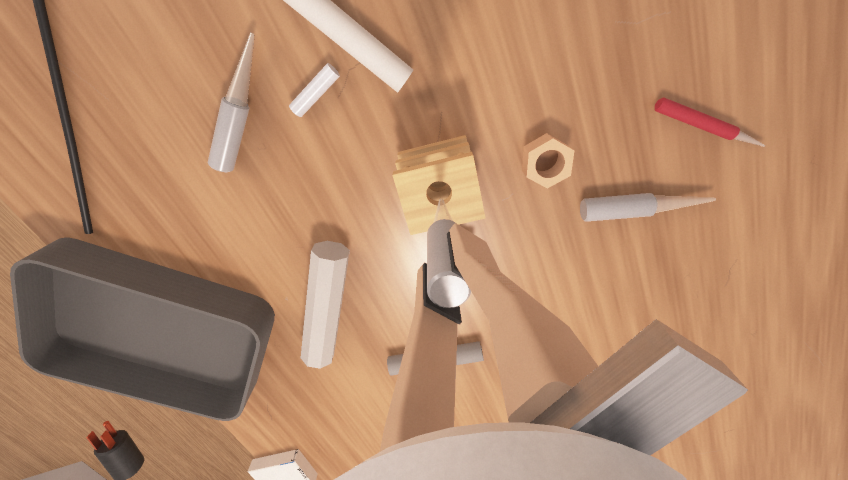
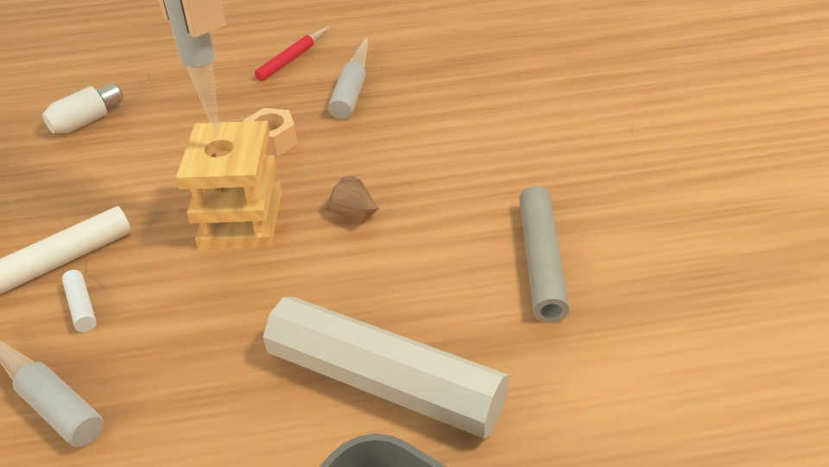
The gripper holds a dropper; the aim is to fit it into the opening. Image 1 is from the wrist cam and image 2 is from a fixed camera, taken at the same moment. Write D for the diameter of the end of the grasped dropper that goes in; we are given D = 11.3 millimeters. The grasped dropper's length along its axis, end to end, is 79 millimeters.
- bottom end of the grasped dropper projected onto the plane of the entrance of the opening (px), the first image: (440, 194)
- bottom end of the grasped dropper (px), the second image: (217, 132)
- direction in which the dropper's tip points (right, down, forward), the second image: [0.05, 0.73, 0.68]
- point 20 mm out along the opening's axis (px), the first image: (440, 208)
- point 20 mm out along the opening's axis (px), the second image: (209, 111)
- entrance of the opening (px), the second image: (218, 148)
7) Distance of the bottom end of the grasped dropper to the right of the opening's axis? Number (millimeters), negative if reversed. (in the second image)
1
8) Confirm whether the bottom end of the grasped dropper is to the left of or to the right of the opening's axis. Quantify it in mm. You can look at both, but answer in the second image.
1 mm right
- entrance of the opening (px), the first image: (439, 193)
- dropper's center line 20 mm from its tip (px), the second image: (207, 95)
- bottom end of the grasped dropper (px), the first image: (441, 200)
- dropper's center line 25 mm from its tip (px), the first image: (443, 221)
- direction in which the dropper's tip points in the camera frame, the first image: [0.02, -0.47, 0.88]
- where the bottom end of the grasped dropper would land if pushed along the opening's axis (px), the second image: (220, 147)
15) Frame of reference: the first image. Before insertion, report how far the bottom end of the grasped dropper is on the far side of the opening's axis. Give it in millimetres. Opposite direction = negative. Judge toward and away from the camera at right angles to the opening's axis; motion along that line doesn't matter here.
1
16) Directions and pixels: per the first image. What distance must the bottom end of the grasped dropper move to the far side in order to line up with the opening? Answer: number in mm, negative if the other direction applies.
-1
